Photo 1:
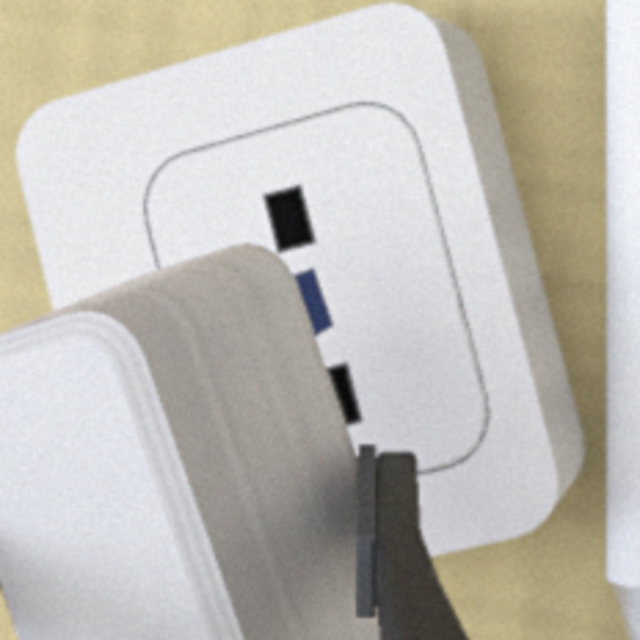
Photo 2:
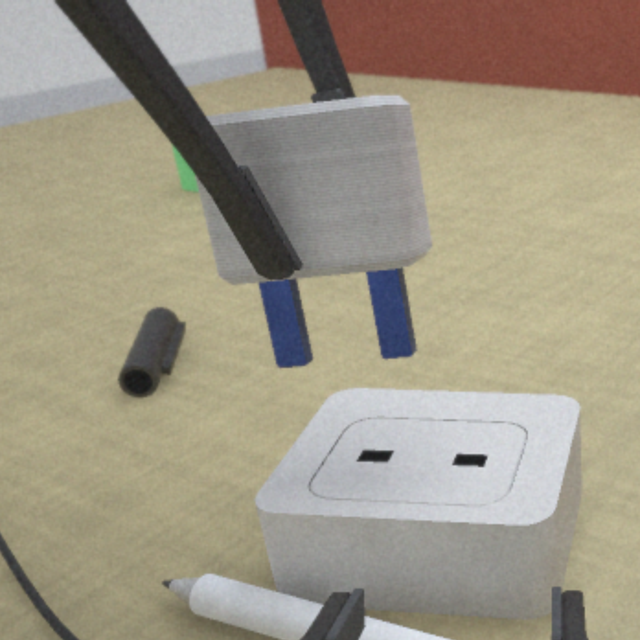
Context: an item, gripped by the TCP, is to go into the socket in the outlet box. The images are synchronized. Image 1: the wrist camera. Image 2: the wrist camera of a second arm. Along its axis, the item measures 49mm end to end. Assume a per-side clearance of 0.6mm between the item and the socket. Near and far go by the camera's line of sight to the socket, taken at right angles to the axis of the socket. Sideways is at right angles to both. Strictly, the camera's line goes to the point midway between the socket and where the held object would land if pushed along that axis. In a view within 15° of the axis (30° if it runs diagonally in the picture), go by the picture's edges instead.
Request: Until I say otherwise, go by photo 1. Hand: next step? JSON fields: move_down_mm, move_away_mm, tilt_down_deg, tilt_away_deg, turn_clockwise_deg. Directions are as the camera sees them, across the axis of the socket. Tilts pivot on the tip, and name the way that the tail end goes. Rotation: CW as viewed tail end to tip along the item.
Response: {"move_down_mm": -10.9, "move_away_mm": 8.1, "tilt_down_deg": -5, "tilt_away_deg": -11, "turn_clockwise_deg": 3}

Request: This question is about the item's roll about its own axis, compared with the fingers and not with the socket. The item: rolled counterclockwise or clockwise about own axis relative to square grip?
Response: Counterclockwise
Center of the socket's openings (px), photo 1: (312, 307)
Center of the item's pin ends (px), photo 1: (344, 401)
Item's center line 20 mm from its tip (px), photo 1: (257, 461)
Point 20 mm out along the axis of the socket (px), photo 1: (261, 322)
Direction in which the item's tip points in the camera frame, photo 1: [0.36, -0.15, 0.92]
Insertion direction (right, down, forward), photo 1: [0.22, 0.00, 0.98]
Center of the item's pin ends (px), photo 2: (347, 360)
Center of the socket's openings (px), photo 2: (422, 458)
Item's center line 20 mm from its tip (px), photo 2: (328, 262)
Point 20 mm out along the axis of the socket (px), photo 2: (412, 379)
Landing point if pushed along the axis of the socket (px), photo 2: (367, 478)
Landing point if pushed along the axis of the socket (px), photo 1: (406, 369)

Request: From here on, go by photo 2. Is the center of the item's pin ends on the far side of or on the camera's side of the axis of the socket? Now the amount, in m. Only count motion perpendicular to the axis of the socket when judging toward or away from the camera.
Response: 0.0052 m to the camera's side

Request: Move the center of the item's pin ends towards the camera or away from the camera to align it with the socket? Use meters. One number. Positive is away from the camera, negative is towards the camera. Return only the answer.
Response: 0.0052

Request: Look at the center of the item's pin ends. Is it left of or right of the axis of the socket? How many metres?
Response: 0.0126 m left
